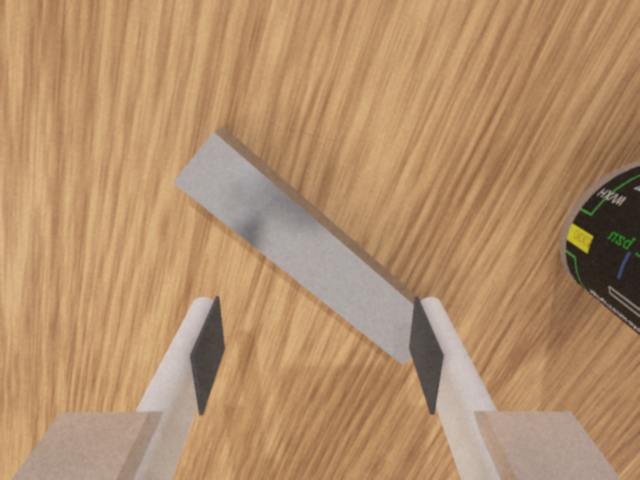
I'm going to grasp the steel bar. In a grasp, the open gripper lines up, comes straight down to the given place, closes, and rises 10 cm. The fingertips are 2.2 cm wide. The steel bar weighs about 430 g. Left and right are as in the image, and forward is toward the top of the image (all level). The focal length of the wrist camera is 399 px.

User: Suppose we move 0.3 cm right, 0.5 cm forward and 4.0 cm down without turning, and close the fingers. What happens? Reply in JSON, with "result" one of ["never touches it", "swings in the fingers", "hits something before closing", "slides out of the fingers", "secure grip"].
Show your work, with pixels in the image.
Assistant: Open fingertips: (247, 259) and (398, 259)
Their height above the table: 1.1 cm
Way in: clear.
The fingers overlap it by 0.5 cm from their tips.
Width at the pads: 5.6 cm
Once gripped, the pads press on it head-on.
Weight: about 430 g
Center of mass: (320, 255), 0.2 cm horizontally from the middle of where it's gripped
The pads can hold that.
Answer: {"result": "secure grip"}
